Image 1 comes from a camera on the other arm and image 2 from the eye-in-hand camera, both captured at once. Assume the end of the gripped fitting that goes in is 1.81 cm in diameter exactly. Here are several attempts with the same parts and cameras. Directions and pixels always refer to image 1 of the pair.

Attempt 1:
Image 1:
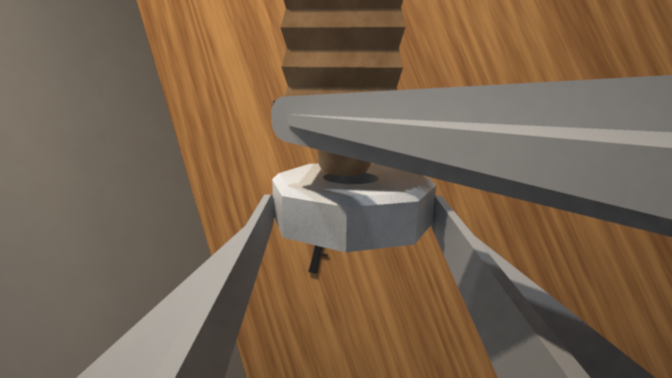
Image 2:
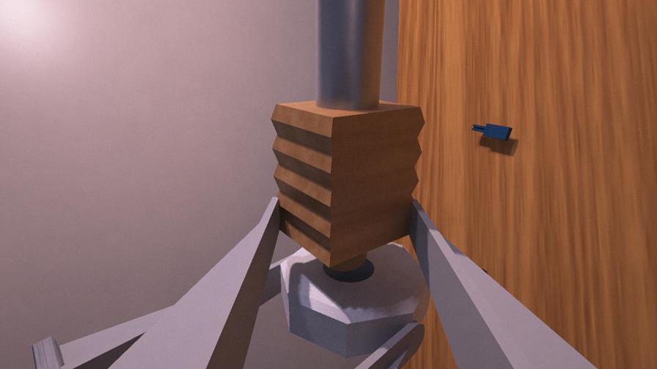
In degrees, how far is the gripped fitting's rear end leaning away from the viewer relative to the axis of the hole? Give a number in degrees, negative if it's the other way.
0
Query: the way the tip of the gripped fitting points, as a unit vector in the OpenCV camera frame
[-0.01, 0.97, 0.26]

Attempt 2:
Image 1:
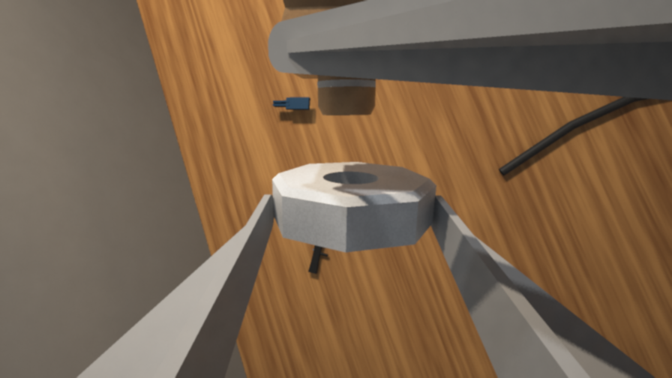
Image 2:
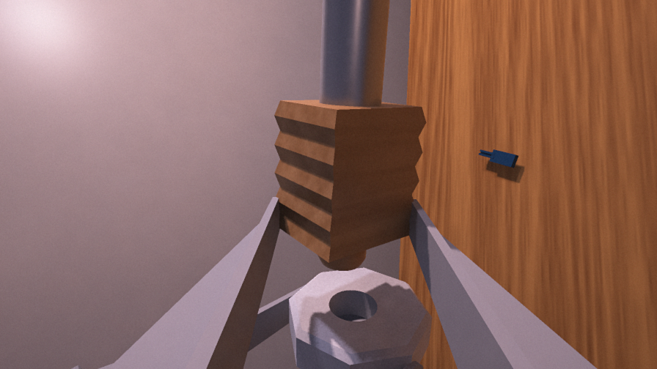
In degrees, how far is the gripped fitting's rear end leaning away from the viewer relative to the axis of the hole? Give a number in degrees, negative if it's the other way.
3
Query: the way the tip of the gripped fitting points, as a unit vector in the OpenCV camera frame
[0.01, 0.98, 0.21]

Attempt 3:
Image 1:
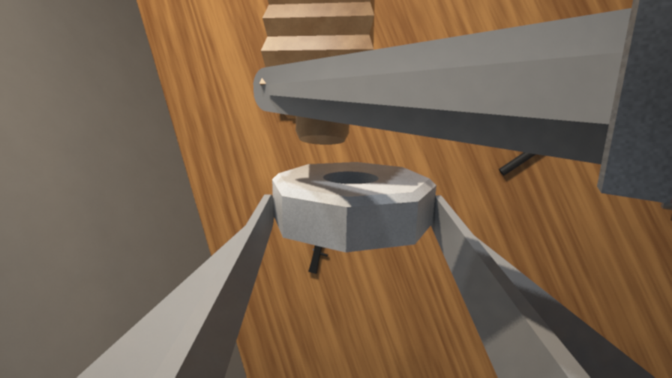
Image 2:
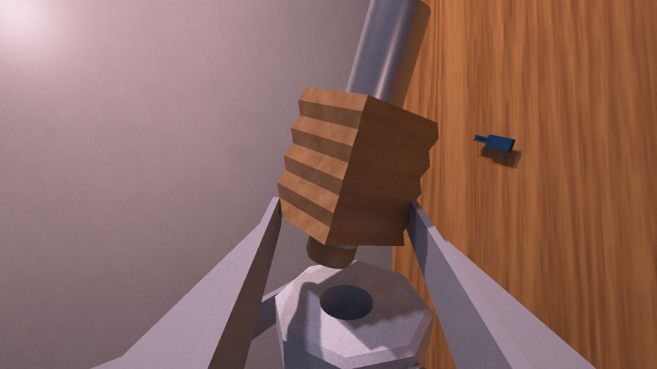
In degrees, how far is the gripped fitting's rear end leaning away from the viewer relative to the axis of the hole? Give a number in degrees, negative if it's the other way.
19
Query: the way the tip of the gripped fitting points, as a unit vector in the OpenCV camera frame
[-0.03, 1.00, -0.07]
